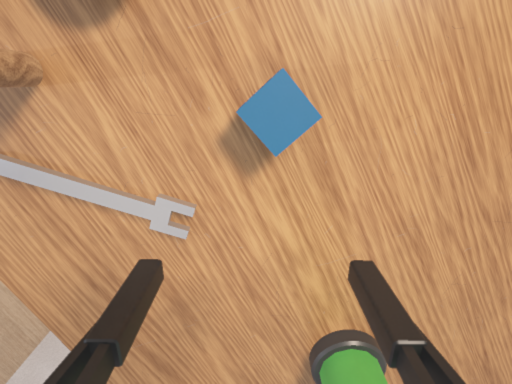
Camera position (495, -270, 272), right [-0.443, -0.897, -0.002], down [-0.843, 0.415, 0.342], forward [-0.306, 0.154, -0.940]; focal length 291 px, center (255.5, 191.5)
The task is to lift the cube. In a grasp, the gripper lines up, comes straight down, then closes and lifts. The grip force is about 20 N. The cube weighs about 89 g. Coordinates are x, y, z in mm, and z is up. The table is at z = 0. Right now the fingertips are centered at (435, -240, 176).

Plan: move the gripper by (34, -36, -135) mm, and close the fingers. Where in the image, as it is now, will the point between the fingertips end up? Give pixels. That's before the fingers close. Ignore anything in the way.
(278, 115)

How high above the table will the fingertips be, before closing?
42 mm

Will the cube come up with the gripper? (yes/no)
yes
